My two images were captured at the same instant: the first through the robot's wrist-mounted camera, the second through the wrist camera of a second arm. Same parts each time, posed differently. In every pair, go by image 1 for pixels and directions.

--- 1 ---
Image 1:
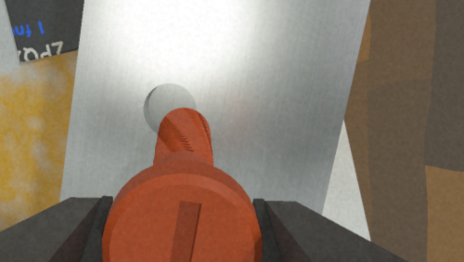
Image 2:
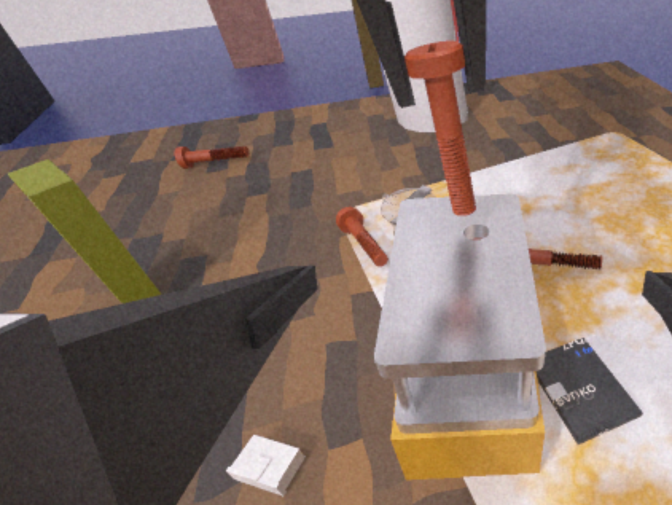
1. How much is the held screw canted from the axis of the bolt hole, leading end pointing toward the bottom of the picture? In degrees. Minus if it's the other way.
-6
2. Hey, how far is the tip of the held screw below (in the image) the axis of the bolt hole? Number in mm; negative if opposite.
3.1
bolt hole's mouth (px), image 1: (169,110)
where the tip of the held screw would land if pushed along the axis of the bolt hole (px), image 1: (188,125)
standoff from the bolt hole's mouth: 9.4 mm

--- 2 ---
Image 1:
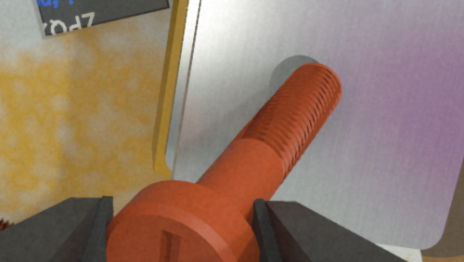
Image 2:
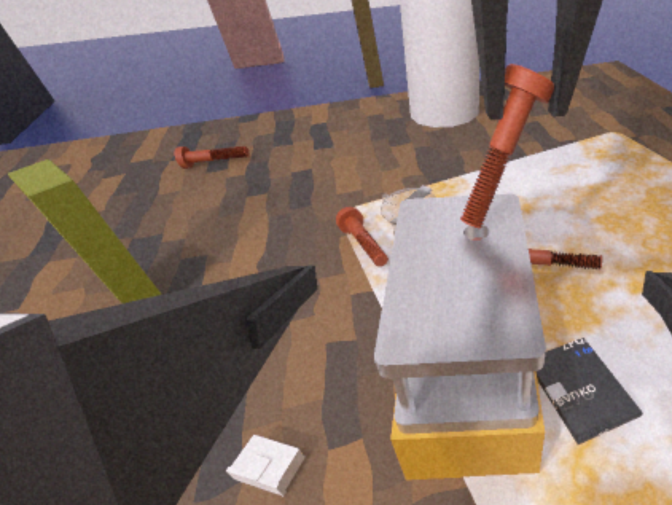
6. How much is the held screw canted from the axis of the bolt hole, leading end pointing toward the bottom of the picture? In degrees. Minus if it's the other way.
-16
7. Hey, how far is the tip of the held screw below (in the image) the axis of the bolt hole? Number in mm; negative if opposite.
0.0
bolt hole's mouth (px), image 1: (298,85)
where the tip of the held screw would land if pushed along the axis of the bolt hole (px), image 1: (310,85)
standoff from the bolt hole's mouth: 4.7 mm
